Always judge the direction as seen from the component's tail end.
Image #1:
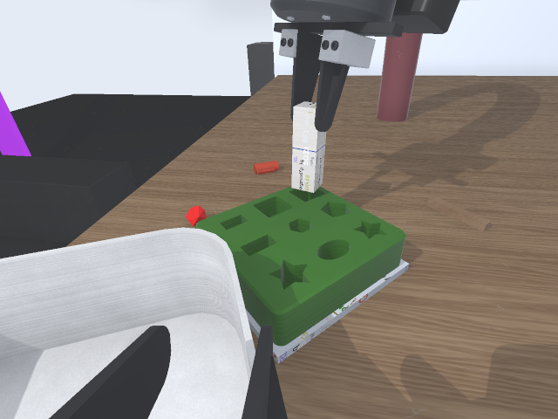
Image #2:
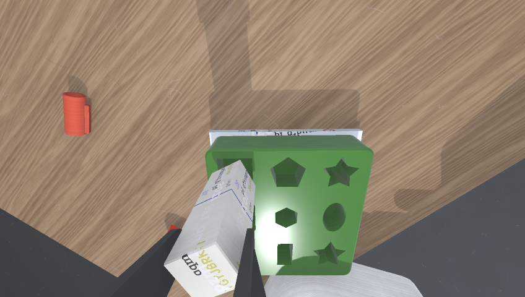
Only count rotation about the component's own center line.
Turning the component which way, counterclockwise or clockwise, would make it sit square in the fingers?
clockwise
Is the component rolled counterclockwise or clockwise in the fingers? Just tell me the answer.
counterclockwise
